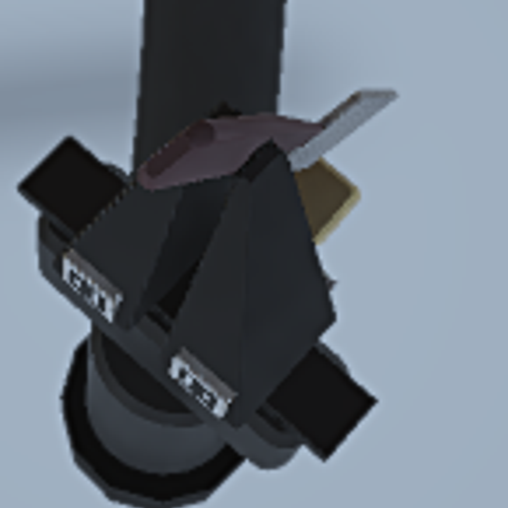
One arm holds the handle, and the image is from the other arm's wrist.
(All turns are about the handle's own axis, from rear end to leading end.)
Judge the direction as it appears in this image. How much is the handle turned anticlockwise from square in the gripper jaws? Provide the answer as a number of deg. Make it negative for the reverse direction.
-14
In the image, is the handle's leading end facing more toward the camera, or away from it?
Toward
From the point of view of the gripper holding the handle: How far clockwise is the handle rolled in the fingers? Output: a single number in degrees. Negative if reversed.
-14
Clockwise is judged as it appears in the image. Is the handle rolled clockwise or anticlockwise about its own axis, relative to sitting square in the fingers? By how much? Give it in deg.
14° clockwise
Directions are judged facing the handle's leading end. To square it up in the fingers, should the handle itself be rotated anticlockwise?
Yes
